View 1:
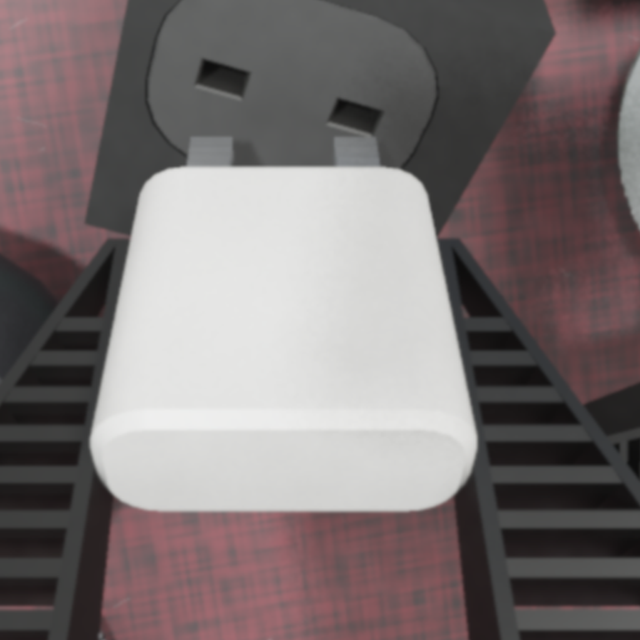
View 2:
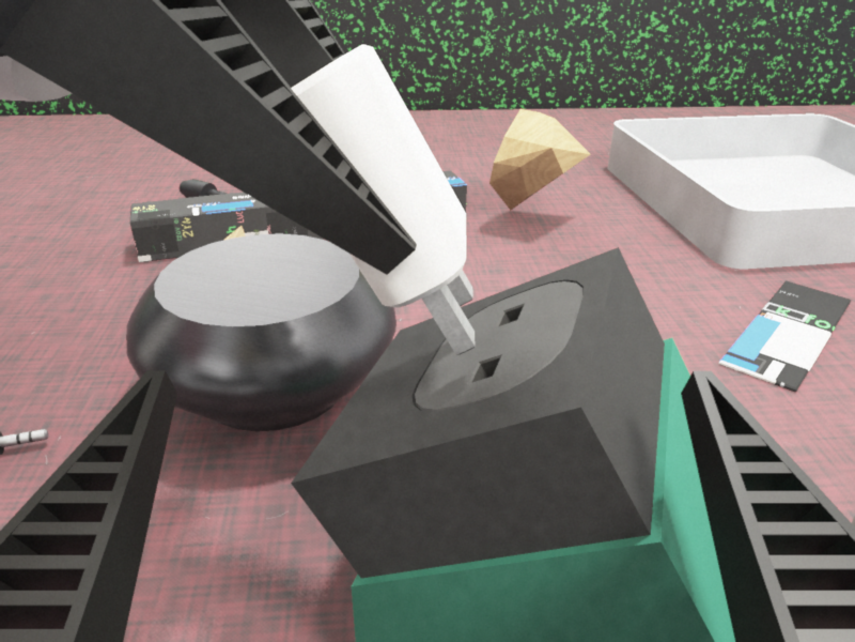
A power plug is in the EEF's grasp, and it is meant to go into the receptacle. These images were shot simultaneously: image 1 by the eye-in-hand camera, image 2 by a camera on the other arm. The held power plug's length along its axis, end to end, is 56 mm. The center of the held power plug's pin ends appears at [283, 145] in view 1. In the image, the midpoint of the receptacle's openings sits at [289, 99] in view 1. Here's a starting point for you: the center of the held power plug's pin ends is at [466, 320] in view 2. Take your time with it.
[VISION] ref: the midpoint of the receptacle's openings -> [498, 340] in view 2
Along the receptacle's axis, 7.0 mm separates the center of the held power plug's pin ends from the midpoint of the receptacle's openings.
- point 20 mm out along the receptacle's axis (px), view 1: [279, 178]
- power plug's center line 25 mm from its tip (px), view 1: [283, 259]
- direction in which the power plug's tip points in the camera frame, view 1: [0.00, -0.63, 0.77]
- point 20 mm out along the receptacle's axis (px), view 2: [452, 259]
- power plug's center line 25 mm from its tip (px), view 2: [405, 219]
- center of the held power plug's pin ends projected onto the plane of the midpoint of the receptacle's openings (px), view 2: [482, 347]
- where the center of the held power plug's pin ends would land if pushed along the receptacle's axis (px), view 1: [286, 119]

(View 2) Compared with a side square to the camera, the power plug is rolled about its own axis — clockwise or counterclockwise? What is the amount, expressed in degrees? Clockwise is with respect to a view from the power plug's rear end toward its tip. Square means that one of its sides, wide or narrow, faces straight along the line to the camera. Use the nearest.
13 degrees clockwise

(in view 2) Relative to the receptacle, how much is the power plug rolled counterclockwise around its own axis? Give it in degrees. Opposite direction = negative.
16

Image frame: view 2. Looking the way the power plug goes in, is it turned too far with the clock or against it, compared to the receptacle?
Against it

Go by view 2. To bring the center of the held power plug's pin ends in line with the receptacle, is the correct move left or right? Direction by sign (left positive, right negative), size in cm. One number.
-0.37

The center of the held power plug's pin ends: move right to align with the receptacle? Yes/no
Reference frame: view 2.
yes

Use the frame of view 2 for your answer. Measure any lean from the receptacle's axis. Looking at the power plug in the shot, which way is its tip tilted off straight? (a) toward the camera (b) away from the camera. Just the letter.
b

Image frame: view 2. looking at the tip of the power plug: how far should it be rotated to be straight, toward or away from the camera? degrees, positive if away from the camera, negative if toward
-4°

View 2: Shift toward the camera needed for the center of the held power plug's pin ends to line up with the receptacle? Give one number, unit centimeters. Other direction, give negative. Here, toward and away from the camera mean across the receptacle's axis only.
0.12

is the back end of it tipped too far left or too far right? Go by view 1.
right

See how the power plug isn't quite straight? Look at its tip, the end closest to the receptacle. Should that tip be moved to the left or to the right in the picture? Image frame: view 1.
Right

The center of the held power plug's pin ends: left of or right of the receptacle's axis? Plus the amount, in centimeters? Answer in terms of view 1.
0.01 cm left

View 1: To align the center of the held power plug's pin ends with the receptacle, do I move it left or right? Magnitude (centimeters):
0.01 cm right
